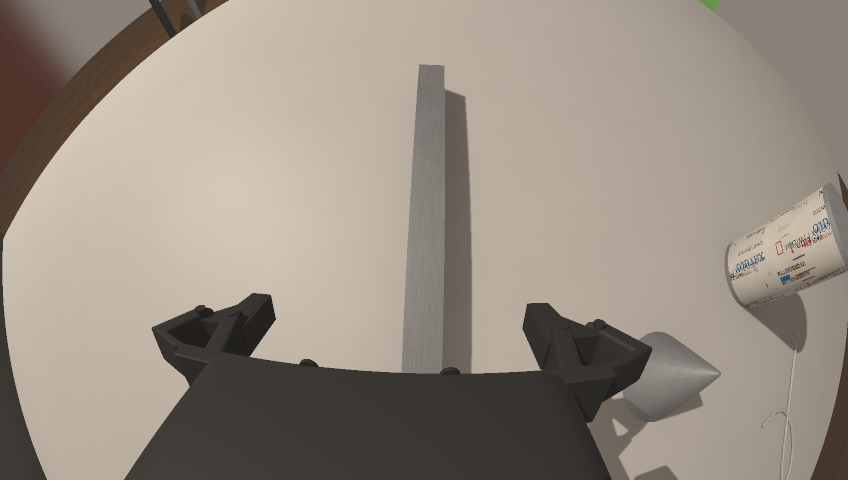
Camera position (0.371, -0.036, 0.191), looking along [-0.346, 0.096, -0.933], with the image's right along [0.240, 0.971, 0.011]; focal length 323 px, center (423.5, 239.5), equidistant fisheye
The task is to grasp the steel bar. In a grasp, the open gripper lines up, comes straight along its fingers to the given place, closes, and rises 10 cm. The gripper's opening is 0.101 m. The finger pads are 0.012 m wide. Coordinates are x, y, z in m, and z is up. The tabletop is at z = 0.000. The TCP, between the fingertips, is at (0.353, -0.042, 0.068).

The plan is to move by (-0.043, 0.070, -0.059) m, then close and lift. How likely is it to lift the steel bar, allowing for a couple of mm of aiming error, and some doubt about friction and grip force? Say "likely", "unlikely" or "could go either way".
unlikely
